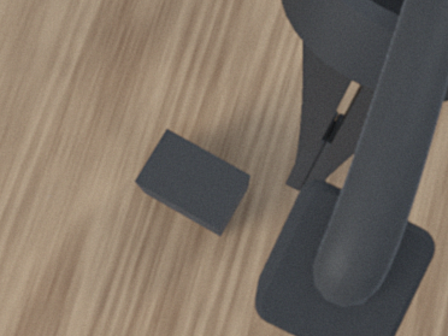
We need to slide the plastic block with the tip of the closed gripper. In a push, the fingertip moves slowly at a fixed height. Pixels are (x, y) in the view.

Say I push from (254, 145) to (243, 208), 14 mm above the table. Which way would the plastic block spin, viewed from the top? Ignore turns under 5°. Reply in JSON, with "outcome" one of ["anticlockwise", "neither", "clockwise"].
{"outcome": "clockwise"}
